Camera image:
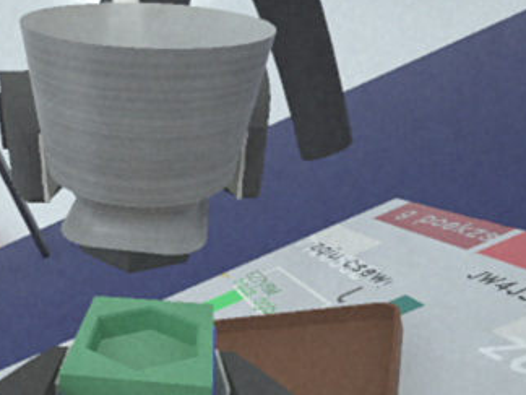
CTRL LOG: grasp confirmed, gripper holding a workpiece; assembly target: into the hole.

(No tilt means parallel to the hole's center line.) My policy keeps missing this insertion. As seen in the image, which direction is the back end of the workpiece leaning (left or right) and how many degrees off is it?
Right, 2 degrees
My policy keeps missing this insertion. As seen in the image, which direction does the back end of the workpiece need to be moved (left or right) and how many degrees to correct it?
Left, 2 degrees
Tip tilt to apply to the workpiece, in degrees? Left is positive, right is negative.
-2°
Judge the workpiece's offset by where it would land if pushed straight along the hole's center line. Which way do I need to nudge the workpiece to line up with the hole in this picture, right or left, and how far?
Right, 2.2 mm
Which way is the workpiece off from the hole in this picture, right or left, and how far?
Left, 2.2 mm
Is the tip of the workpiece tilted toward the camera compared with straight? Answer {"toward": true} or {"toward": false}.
{"toward": false}
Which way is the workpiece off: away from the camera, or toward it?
away
